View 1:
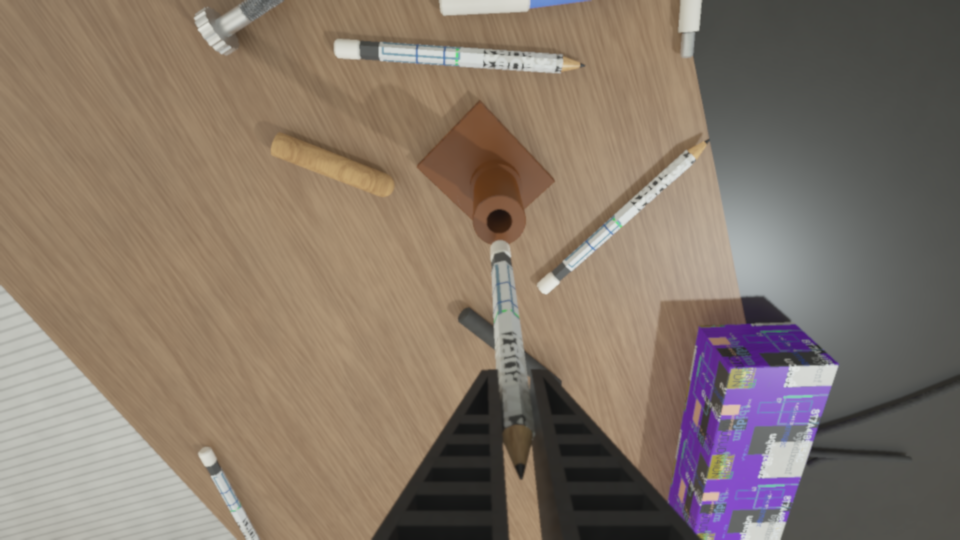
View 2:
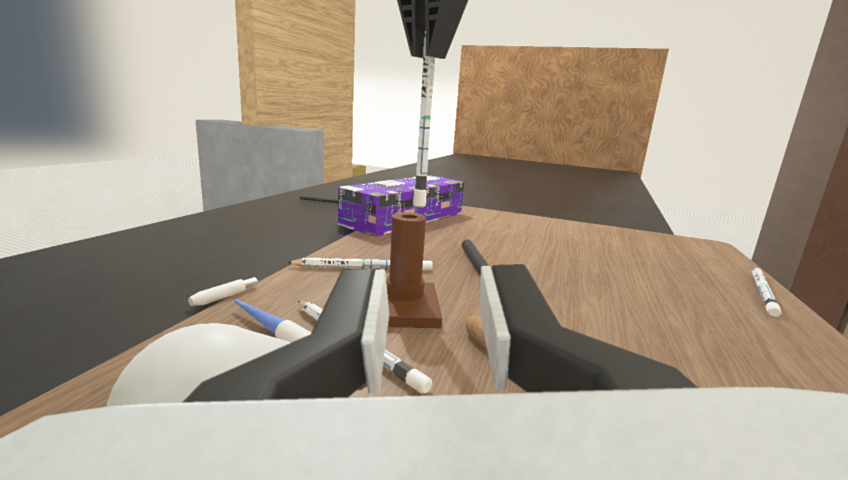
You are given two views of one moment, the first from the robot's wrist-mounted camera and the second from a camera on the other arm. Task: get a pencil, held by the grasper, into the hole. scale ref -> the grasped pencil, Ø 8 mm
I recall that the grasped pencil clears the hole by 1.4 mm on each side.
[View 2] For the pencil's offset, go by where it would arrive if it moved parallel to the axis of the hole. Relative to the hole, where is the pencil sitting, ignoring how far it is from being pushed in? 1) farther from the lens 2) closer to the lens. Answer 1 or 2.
1
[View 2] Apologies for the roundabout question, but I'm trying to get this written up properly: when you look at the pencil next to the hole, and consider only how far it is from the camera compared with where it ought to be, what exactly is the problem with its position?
It's too far from the camera
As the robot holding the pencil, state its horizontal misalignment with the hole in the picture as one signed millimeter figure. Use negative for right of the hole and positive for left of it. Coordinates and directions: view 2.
-6.2 mm
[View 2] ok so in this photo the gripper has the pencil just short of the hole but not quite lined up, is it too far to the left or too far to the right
too far to the right
